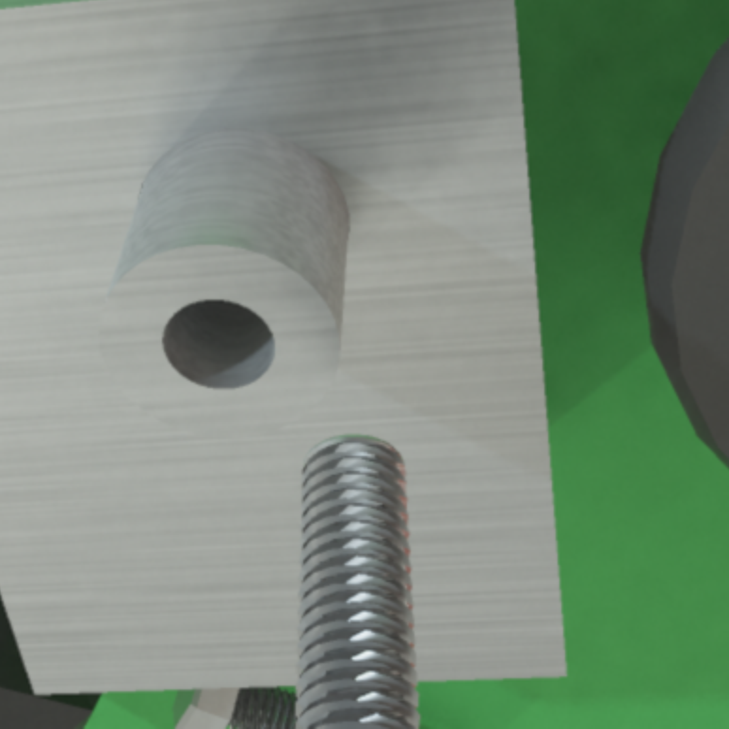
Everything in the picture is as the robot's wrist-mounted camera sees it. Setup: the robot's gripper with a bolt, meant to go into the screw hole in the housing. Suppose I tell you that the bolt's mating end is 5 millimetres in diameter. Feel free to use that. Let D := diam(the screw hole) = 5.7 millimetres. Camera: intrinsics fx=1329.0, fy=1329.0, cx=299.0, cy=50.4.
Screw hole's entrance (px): (218, 345)
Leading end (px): (353, 464)
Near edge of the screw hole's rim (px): (222, 299)
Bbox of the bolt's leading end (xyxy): [302, 431, 404, 497]
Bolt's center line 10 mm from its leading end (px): (356, 667)
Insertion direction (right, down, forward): [0.07, -0.45, 0.89]
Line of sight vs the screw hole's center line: 40.1°
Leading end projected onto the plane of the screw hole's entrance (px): (357, 391)
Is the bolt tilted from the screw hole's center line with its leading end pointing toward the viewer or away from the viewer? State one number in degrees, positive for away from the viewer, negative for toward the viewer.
-7.9
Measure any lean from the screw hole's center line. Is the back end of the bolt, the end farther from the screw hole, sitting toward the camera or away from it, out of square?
Away from it
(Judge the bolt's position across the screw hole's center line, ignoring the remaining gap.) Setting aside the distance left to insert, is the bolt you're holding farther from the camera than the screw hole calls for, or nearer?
Farther
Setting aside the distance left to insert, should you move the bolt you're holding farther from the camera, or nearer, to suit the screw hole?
Nearer
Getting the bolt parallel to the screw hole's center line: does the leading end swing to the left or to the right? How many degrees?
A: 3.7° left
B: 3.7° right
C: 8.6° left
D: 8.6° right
B
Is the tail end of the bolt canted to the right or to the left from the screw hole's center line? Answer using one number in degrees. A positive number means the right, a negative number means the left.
3.7
